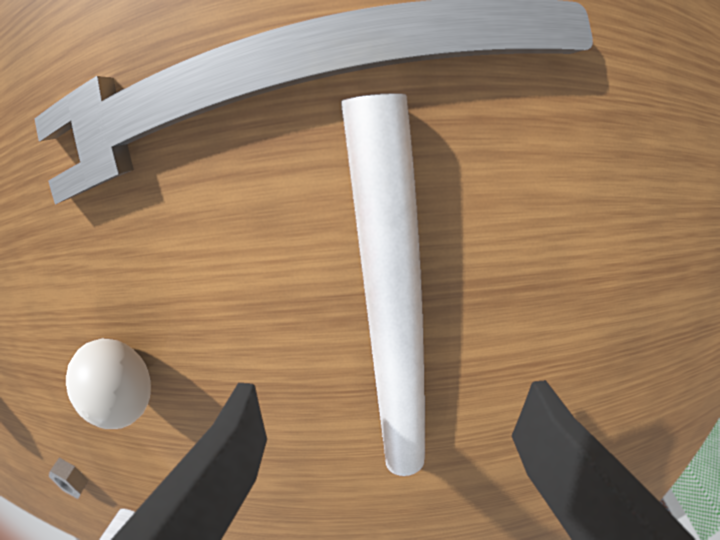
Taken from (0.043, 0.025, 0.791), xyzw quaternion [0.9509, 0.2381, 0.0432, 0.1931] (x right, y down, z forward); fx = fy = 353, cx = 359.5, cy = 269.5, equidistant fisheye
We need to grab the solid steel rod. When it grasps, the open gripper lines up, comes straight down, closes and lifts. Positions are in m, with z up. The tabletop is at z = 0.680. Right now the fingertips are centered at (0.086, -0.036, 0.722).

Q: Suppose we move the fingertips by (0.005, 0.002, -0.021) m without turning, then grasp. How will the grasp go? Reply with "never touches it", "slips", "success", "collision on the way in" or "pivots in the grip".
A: never touches it

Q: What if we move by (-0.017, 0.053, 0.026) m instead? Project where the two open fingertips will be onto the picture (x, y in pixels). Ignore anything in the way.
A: (230, 273) and (675, 277)

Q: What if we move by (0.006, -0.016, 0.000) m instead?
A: (262, 449) and (499, 447)

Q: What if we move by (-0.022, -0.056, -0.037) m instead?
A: (198, 407) and (365, 420)

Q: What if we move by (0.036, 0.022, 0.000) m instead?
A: (412, 413) and (627, 389)

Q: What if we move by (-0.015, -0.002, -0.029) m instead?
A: (241, 341) and (460, 345)
